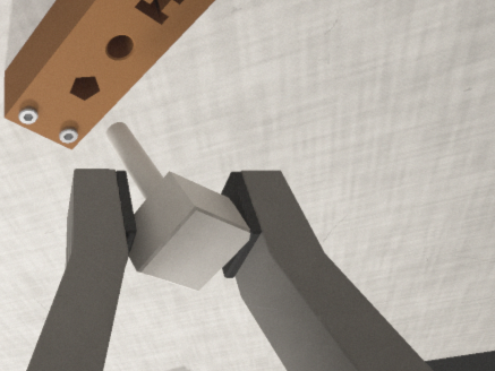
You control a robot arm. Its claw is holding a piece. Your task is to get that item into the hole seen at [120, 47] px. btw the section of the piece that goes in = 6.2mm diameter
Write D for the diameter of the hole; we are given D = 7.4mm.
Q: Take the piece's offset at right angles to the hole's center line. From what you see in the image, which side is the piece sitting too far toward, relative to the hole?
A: The left
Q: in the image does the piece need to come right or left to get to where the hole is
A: right
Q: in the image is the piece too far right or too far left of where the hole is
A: too far left
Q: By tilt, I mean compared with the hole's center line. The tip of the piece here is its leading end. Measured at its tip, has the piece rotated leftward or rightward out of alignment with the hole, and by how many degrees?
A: Leftward, 14°
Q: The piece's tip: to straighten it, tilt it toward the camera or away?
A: Toward, by 7°.
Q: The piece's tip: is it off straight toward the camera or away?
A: Away, by 7°.
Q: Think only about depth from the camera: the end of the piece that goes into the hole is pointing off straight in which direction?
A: Away from the camera
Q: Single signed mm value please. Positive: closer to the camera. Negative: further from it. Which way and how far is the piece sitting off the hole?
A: -8.9
